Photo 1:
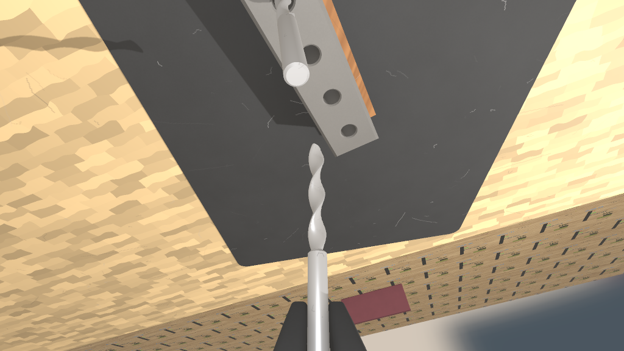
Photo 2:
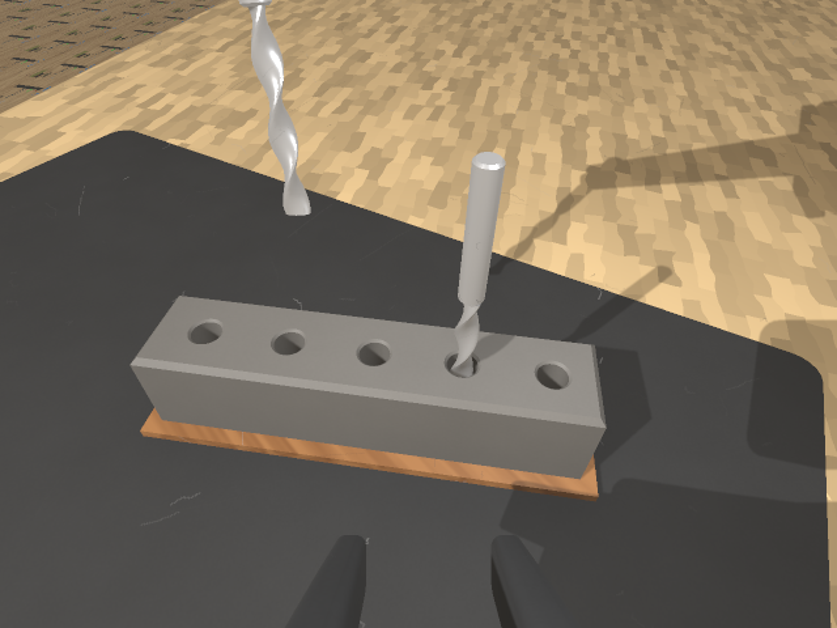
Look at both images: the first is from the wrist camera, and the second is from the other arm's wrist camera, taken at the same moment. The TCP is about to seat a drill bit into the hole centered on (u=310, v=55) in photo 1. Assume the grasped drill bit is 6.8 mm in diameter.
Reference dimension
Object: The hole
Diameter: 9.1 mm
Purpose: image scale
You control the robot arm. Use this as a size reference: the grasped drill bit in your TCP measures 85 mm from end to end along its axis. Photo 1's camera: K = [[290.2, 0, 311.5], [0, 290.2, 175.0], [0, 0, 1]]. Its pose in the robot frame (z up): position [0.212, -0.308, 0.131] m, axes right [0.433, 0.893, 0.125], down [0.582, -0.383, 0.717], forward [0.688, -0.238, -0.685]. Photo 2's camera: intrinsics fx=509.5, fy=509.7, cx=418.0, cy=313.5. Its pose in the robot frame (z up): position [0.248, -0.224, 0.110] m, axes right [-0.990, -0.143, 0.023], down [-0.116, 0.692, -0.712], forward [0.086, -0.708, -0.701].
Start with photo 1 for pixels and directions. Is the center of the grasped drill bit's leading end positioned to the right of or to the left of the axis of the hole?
Left
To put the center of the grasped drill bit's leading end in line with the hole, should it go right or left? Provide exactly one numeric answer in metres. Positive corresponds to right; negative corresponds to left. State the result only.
0.007
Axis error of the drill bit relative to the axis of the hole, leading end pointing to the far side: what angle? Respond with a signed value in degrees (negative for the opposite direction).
-9
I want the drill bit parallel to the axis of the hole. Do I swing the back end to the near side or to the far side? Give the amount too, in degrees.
9° to the near side
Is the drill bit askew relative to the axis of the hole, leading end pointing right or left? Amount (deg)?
9° right
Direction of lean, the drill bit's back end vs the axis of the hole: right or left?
Left
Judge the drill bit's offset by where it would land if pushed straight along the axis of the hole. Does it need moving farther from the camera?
No.
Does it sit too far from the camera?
Yes.
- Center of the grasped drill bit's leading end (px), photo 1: (316, 147)
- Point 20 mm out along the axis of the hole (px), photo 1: (316, 76)
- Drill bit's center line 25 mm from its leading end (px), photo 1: (316, 197)
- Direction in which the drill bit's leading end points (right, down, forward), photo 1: [0.00, -0.84, 0.54]
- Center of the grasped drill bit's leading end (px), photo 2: (298, 213)
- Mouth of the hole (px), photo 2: (374, 352)
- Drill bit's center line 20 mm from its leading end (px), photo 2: (282, 134)
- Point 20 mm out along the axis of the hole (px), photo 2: (371, 302)
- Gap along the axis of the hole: 0.037 m
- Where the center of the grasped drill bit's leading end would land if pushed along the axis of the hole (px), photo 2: (315, 313)
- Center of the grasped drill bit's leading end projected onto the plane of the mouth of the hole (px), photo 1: (306, 102)
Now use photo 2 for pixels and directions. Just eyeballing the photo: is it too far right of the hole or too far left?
It's too far left.
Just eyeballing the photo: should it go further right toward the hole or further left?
It should go further right.
